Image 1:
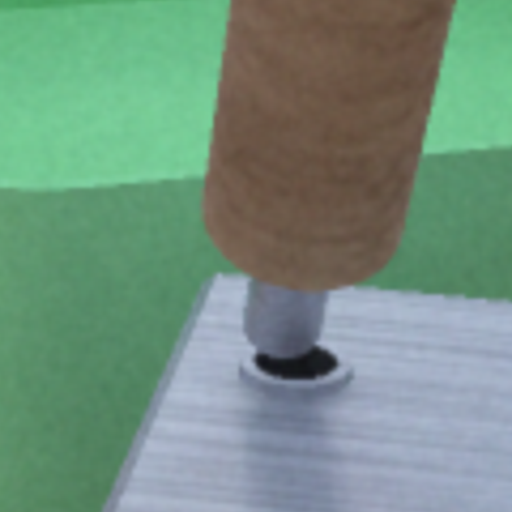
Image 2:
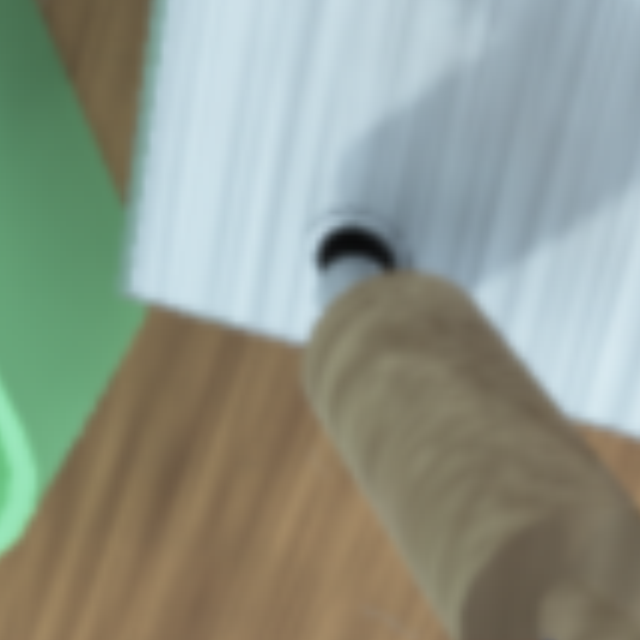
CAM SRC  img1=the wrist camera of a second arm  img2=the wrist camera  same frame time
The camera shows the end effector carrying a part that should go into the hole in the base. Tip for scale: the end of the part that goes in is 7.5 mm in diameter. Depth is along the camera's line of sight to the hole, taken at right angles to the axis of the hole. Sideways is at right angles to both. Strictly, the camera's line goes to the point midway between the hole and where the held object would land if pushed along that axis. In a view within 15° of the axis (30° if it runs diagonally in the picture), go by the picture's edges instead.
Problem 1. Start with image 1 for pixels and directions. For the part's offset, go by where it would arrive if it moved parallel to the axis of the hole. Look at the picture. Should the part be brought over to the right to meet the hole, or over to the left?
right

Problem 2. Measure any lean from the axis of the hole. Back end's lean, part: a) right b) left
a

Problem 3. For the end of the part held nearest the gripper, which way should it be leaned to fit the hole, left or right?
left

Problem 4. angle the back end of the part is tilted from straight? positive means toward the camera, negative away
+25.9°

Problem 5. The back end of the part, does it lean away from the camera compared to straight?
No
